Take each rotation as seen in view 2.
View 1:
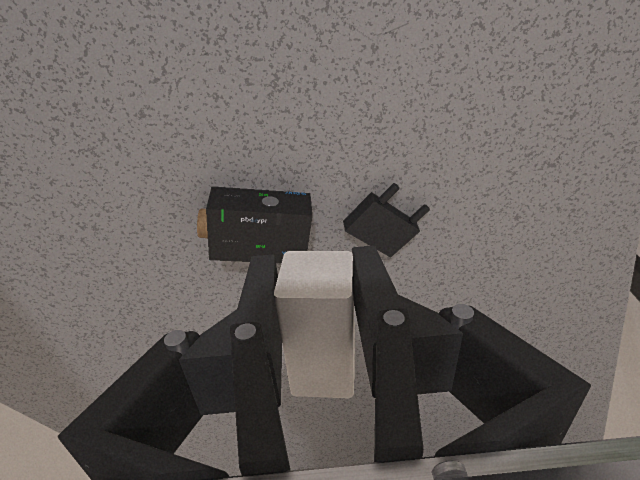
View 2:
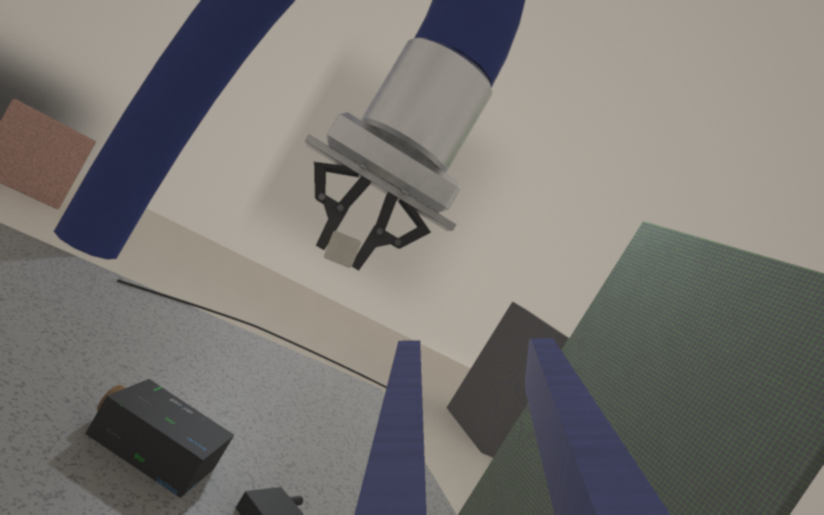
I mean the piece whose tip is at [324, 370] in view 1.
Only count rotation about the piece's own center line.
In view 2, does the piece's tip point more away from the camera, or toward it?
Toward

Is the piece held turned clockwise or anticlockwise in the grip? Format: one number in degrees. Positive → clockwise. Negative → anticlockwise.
-8.7
